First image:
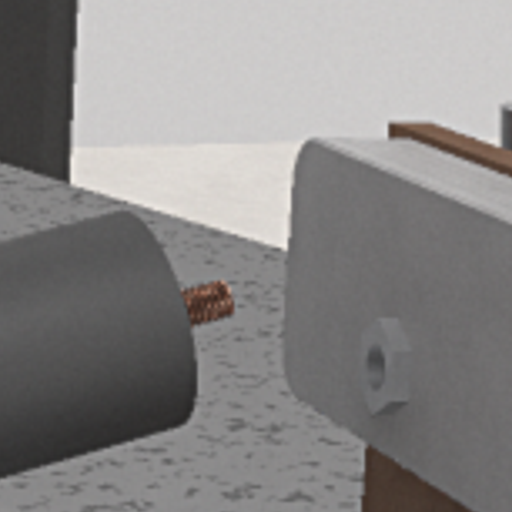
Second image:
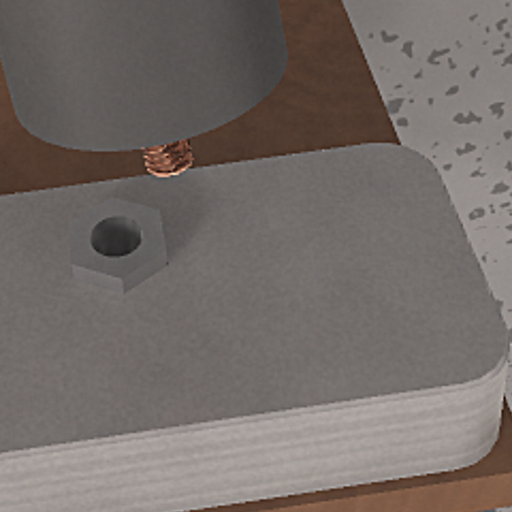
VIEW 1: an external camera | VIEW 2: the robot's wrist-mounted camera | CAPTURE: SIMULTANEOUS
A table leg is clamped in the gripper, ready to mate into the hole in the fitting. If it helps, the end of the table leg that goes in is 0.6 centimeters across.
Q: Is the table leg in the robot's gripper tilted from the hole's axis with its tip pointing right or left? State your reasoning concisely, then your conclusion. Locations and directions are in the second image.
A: Tip at [169, 163]
10 mm back along its center line: [154, 93]
If it were straight, that would be at [163, 103]
The difference has a component of 8.0 px left
At about 8.37 px/mm, that's 8.0 / 8.37 = 1.0 mm
Its rear end leans asin(1.0 / 10) = 6° that way, so its tip points right
=> right
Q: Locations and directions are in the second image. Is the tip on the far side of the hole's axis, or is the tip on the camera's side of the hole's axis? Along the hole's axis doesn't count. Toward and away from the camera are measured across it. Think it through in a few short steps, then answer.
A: The second image: tip at [169, 163], hole at [116, 236]
The first image: tip at [226, 298], hole at [375, 367]
Let g be the gap along the axis, d the offset away from the second image's camera, and s the offset to the right in the second image
s ≈ 8.0 mm
In the second image it looks 7.6 mm out along the axis: 0.67 g + 0.74 d - 0.03 s = 7.6
In the first image it looks -10.7 mm across the axis (down is positive): 0.97 d - 0.25 s = -10.7
Solving: g = 21.6 mm, d = -9.0 mm
=> camera's side
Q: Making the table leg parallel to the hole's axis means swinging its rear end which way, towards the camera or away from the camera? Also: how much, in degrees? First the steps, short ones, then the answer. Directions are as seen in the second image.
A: If it were straight, the table leg would be seen about 45° from end-on
It's seen about 58° from end-on
Its rear end leans 58 - 45 = 13° away from the camera, so its tip points towards the camera
=> towards, 13°
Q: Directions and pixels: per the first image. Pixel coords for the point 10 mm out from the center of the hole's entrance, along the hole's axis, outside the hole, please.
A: [313, 368]
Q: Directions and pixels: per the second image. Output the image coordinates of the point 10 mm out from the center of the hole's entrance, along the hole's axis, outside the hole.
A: [109, 185]
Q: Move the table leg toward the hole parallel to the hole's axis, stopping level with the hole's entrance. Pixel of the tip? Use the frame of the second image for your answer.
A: [181, 280]
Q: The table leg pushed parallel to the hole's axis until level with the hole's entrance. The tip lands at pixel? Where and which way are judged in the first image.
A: [360, 297]
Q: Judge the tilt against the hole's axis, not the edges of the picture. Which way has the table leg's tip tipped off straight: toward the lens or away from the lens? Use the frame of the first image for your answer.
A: Away from the lens, by 2°.
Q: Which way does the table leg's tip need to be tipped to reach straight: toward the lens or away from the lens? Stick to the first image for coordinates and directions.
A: Toward the lens, by 2°.
